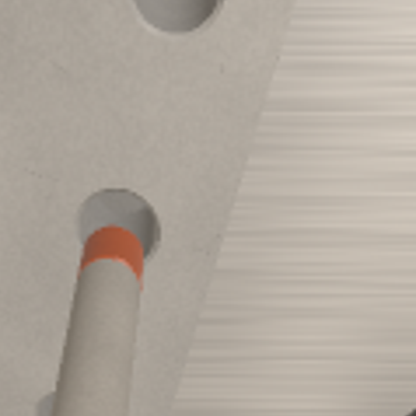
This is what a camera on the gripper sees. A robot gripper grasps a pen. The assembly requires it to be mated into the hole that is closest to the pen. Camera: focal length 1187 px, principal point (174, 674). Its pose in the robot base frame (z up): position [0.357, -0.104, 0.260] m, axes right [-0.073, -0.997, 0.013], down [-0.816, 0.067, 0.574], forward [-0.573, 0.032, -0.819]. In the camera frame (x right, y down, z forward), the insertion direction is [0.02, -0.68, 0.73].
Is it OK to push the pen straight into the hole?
Yes. It's lined up and straight, so slide it straight in.
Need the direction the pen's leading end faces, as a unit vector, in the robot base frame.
[0.14, -0.05, -0.99]
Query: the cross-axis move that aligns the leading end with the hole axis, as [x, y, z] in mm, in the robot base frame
[0.0, 0.0, 0.0]
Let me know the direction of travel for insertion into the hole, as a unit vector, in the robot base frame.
[0.14, -0.05, -0.99]
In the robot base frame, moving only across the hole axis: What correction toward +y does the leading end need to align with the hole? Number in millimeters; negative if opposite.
0.0
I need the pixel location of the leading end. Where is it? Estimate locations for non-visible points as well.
(113, 253)
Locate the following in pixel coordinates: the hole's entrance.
(116, 232)
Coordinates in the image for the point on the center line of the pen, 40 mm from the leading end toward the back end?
(93, 390)
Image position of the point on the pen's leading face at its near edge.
(117, 230)
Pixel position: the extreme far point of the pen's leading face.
(110, 276)
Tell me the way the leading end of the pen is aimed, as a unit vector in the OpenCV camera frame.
[0.02, -0.68, 0.73]
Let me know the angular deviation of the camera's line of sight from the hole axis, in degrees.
23°
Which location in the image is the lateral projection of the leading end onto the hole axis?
(113, 253)
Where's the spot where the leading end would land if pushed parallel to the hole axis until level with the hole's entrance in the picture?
(116, 232)
